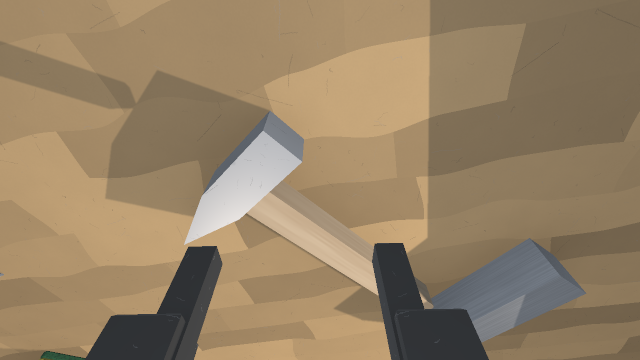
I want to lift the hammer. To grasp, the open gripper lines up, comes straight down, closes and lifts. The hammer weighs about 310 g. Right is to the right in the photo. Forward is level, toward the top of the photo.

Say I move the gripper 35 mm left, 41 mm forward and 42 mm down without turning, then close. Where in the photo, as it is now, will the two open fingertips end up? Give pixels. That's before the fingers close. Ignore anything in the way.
(149, 120) and (290, 118)

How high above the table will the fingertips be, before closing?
13 mm

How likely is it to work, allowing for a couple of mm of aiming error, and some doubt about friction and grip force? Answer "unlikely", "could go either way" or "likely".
unlikely

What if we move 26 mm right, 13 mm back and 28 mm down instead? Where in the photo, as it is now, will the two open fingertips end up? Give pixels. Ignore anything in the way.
(290, 226) and (411, 224)

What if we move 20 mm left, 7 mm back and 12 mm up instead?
(164, 288) and (324, 285)

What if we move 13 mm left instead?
(188, 253) and (340, 251)

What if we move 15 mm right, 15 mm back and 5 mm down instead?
(263, 265) and (400, 263)

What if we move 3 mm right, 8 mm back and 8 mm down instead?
(235, 250) and (373, 248)

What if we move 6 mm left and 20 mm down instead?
(220, 219) and (354, 217)
